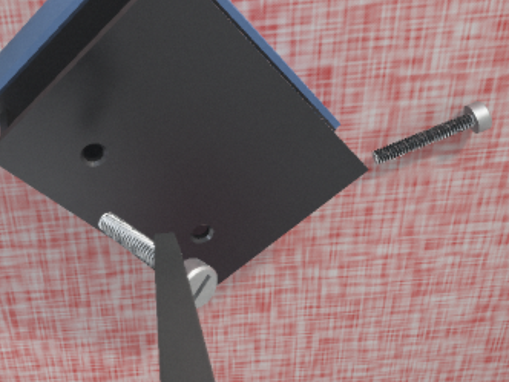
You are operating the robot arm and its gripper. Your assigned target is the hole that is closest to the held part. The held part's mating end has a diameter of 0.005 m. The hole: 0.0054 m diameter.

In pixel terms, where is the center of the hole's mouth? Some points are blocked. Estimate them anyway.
[94, 155]

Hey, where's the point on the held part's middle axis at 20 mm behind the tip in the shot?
[156, 257]

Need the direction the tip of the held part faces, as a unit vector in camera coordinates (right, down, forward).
[-0.53, -0.36, 0.77]

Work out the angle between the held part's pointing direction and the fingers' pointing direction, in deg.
32 degrees

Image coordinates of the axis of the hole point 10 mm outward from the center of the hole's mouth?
[100, 178]

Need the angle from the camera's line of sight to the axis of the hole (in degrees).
35 degrees

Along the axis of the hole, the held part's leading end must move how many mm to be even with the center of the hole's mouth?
20.6 mm

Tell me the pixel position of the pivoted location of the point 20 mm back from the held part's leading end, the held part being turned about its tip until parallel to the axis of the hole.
[122, 281]

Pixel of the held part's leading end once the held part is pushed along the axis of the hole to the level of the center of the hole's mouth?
[94, 171]

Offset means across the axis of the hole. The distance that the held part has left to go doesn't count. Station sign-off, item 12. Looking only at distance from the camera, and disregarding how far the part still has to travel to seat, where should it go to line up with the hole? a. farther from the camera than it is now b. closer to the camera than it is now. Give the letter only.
b

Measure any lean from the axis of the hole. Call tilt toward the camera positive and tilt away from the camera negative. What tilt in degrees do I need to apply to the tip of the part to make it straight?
+8°

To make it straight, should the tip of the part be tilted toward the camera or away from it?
The tip should be tilted 8° toward the camera.
